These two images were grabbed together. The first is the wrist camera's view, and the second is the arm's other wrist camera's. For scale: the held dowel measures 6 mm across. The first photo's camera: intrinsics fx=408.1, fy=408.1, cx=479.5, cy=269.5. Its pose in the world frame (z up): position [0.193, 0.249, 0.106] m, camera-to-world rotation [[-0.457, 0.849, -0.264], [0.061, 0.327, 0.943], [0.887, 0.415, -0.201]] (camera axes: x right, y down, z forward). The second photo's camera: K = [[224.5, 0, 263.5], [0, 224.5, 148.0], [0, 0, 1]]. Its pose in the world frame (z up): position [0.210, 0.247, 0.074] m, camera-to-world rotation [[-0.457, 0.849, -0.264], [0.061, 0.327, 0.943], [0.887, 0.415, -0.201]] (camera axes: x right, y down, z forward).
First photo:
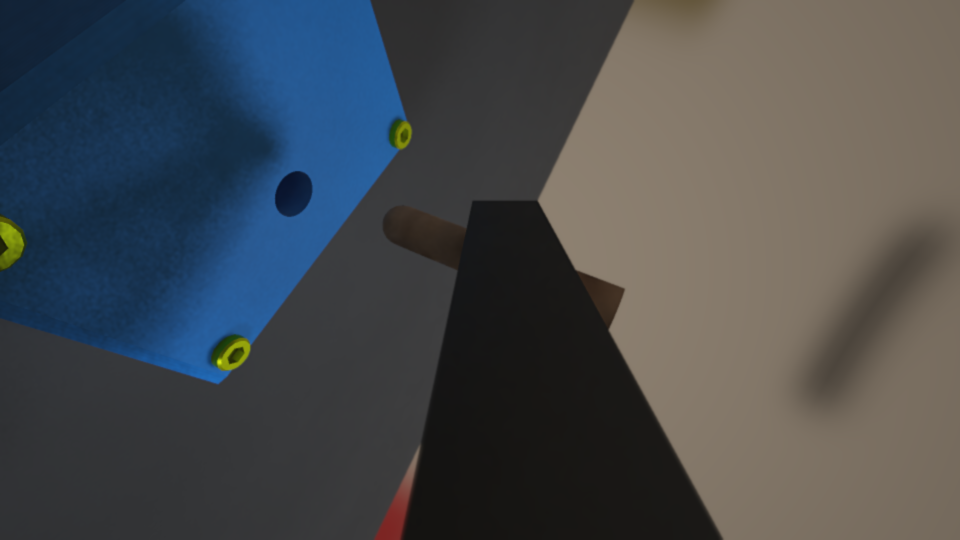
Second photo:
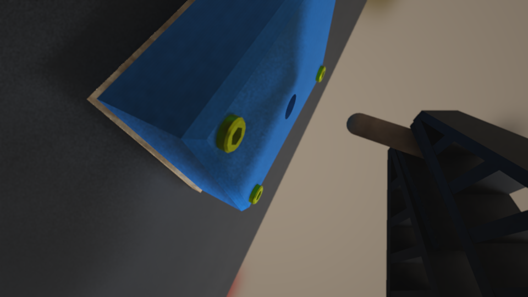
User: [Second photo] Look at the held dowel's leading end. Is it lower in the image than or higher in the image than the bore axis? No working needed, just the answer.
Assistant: Higher
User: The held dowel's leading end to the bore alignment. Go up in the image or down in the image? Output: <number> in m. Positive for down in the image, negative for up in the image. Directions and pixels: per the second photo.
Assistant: 0.0017
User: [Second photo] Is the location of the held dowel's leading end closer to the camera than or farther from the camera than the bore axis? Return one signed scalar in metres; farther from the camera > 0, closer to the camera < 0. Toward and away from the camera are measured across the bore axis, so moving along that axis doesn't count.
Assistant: 0.0018
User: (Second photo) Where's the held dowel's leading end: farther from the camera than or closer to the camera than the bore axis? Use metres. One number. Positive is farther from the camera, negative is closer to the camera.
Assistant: 0.0018
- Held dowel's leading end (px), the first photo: [386, 219]
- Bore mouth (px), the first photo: [294, 194]
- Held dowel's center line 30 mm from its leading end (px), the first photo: [578, 295]
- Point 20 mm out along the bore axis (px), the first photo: [401, 241]
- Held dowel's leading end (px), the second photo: [347, 120]
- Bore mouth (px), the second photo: [290, 106]
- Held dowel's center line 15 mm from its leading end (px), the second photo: [406, 140]
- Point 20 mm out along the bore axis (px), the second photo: [360, 132]
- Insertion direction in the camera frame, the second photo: [-0.88, -0.38, 0.27]
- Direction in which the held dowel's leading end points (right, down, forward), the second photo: [-0.89, -0.36, 0.28]
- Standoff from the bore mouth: 0.0157 m
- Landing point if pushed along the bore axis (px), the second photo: [294, 101]
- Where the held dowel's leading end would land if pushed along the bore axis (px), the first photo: [305, 184]
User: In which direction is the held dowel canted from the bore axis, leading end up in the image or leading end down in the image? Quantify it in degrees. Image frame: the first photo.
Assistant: Down, 1°
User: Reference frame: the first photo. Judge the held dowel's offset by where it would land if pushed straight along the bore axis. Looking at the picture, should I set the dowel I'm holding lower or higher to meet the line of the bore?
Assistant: lower
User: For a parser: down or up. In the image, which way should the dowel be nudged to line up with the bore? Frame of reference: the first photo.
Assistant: down
